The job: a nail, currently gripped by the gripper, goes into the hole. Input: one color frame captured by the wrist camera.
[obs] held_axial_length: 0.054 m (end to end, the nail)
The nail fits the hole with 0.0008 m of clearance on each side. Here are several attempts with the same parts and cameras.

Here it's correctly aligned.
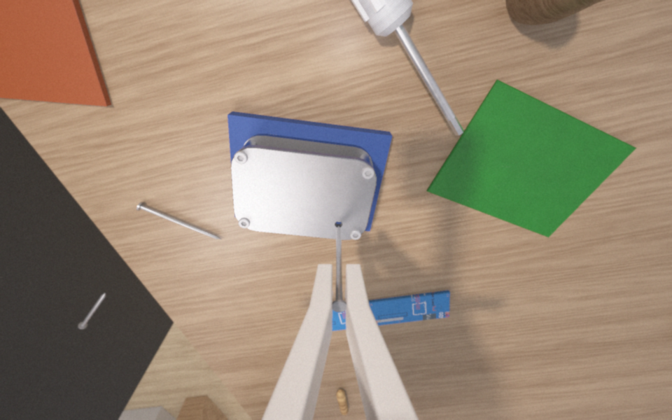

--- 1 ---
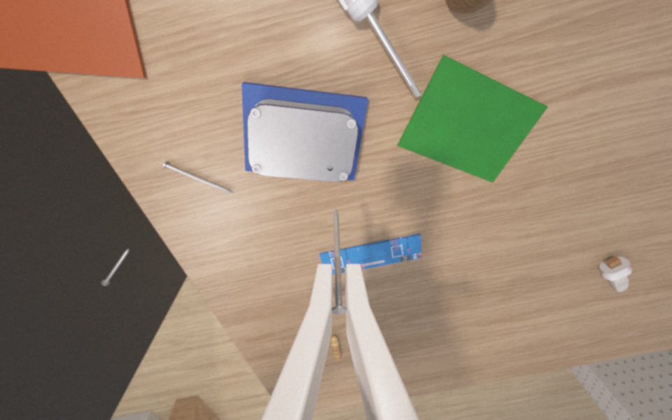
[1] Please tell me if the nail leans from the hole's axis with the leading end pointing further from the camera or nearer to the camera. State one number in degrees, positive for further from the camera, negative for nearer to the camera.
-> -17

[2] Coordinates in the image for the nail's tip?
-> [335, 208]

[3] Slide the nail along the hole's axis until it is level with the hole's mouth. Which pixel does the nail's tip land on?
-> [330, 163]

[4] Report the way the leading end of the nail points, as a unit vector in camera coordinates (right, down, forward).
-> [-0.02, -0.74, 0.67]

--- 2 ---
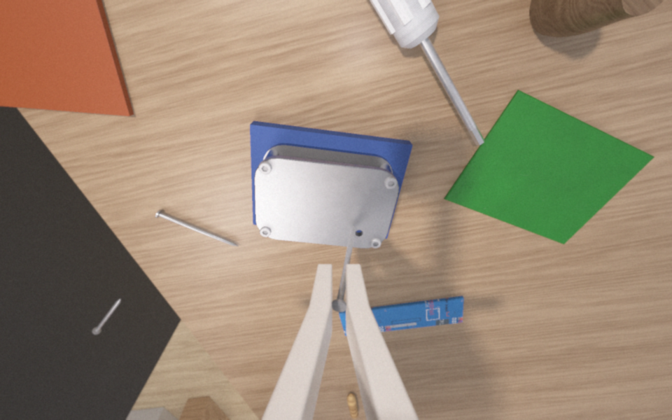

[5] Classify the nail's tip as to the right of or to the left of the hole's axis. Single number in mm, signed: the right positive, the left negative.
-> -2

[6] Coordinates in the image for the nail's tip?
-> [353, 226]

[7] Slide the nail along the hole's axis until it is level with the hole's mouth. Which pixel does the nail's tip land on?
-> [353, 226]

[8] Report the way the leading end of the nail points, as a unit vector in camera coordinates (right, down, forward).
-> [0.16, -0.52, 0.84]

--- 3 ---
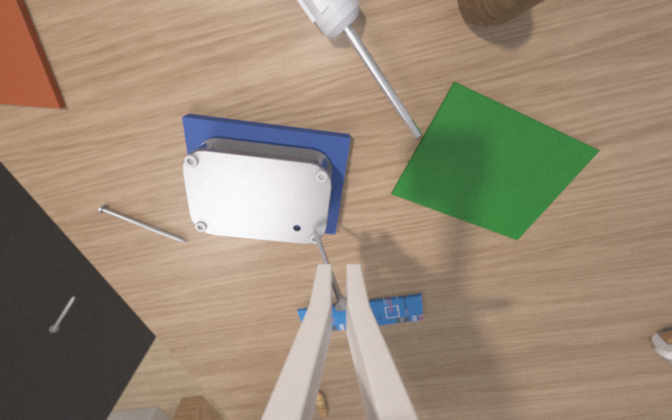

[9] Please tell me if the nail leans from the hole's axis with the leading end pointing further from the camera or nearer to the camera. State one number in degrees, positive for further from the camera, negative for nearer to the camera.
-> 4

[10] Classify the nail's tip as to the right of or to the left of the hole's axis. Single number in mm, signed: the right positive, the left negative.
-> 9

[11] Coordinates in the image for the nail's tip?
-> [313, 228]

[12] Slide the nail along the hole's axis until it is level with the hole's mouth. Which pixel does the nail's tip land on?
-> [313, 228]

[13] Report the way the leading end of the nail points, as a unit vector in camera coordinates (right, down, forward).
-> [-0.27, -0.49, 0.83]

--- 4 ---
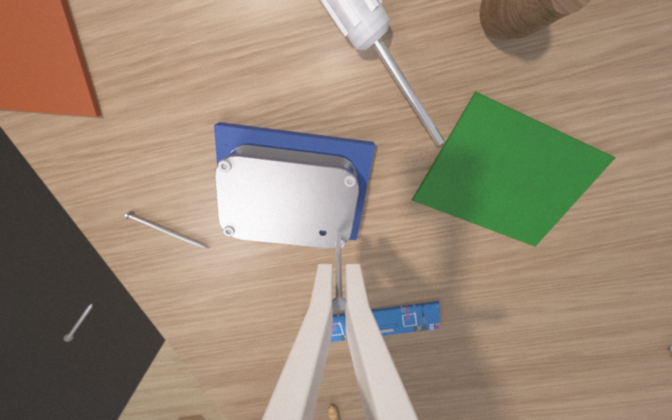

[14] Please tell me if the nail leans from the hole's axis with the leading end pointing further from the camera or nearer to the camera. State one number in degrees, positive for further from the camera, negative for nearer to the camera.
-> 3

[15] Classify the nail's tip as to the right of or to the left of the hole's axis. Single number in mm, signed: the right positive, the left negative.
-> 8

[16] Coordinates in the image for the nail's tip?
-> [338, 233]

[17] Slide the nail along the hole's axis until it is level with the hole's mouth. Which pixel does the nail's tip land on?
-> [338, 232]

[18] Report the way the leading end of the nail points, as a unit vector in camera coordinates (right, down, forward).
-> [0.00, -0.43, 0.90]

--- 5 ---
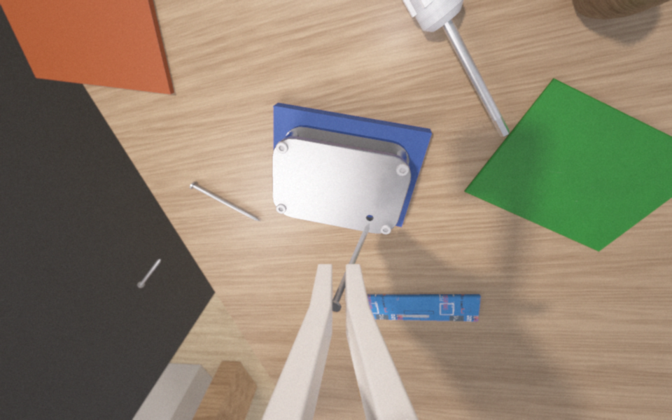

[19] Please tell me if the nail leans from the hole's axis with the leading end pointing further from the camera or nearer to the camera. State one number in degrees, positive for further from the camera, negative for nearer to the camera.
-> -3

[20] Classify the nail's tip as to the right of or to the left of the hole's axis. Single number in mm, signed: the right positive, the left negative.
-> 0

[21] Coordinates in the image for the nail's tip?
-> [369, 223]

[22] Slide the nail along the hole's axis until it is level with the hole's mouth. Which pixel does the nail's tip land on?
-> [370, 213]

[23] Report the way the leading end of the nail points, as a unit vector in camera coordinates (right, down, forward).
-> [0.34, -0.56, 0.76]

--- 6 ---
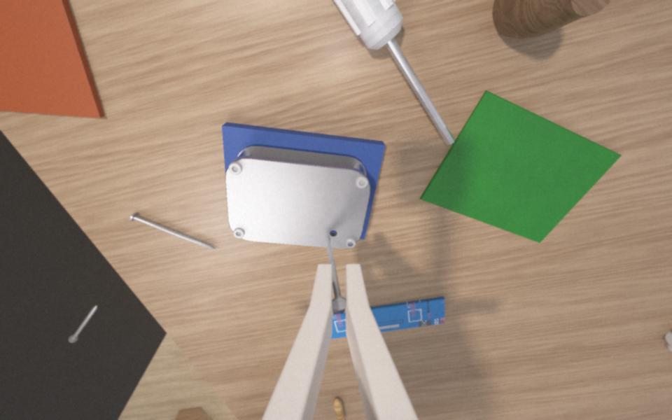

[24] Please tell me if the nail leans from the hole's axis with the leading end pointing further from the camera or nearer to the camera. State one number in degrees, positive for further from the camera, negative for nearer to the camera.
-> 5

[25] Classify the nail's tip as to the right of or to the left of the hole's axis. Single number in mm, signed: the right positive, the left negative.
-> -4

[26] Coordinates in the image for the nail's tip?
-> [326, 233]

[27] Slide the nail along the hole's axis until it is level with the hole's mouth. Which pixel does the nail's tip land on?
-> [326, 233]

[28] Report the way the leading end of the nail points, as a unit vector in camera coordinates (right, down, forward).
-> [-0.12, -0.42, 0.90]

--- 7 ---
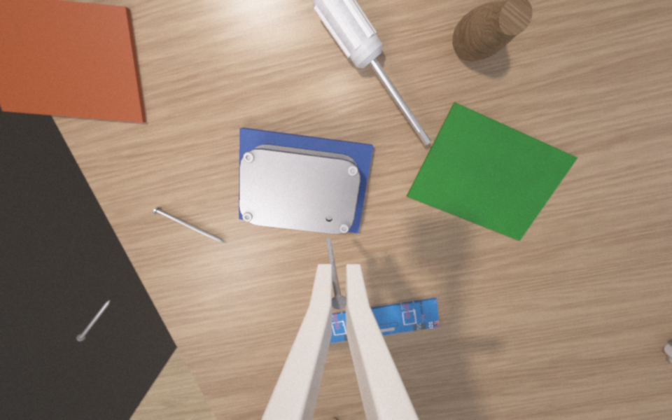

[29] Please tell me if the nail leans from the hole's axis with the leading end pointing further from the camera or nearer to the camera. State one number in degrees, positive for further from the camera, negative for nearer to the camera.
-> -1

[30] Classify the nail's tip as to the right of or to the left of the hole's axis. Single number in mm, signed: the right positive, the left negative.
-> 0

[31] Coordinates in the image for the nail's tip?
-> [327, 237]

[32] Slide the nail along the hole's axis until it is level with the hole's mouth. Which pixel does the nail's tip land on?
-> [329, 220]

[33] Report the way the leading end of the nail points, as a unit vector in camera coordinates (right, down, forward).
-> [-0.10, -0.37, 0.92]
